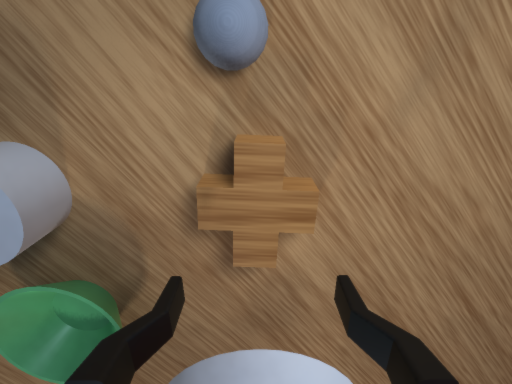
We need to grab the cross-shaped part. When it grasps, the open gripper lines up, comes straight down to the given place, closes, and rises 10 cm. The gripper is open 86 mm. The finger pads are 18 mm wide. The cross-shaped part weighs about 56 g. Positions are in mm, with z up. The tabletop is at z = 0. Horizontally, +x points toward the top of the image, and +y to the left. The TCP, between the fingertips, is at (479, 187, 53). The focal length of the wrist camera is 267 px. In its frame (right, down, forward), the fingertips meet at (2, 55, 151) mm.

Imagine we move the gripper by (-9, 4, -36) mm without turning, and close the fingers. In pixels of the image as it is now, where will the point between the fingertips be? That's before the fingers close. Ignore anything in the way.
(252, 262)

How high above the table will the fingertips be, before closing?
17 mm

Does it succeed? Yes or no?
Yes
